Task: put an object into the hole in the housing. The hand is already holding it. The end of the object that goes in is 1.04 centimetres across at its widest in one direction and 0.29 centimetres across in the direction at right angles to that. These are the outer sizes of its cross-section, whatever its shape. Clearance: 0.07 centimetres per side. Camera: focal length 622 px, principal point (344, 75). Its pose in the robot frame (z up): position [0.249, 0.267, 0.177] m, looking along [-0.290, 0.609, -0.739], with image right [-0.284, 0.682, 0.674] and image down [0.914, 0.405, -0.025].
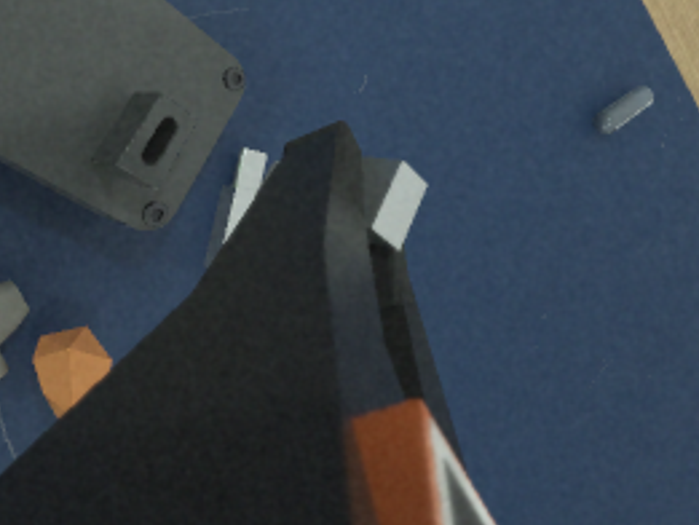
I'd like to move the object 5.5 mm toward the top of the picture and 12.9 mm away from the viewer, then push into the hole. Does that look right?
Not yet. That move goes the wrong way. Shift the object 5.5 mm toward the top of the picture and 12.9 mm toward the viewer. Then push it straight in.
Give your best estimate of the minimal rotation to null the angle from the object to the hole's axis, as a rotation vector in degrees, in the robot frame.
[0, 0, 0]
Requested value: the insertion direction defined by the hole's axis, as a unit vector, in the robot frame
[0.00, 0.00, -1.00]
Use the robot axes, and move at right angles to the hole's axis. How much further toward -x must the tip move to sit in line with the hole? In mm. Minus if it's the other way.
2.9
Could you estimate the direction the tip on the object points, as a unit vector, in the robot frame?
[0.00, 0.00, -1.00]
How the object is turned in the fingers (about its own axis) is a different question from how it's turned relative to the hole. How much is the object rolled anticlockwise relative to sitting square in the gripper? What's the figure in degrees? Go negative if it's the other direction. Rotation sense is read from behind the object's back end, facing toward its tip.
19
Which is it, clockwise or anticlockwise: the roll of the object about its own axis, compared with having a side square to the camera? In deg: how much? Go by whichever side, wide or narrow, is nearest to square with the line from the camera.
Clockwise, 22°
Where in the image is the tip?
(267, 182)
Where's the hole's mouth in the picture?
(160, 141)
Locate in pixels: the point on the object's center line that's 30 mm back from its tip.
(364, 199)
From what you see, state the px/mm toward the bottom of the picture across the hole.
4.3
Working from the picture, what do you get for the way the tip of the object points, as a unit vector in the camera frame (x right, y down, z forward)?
[-0.67, 0.03, 0.74]
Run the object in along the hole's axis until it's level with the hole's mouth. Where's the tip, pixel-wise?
(203, 171)
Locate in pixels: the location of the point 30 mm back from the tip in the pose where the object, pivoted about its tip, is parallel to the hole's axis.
(364, 199)
